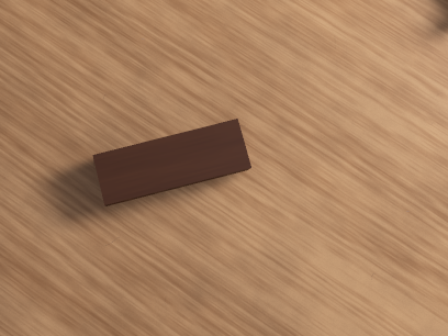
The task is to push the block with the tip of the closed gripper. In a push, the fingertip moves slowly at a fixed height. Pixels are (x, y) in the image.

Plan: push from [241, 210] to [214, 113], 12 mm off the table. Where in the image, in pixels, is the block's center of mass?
[171, 162]

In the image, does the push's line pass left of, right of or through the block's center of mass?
Right of it

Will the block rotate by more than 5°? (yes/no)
yes
